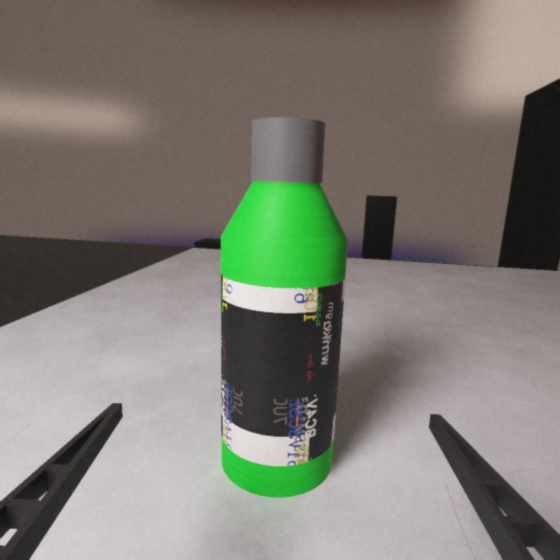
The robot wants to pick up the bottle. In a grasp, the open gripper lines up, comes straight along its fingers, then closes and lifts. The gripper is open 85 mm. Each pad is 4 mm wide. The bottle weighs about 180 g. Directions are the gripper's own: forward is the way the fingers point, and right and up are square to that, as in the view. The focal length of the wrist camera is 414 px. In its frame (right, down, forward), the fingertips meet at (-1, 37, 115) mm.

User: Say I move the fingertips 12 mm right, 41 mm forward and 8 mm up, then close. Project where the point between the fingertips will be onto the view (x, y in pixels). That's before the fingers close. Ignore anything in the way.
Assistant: (310, 334)

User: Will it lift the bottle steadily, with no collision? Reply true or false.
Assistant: false
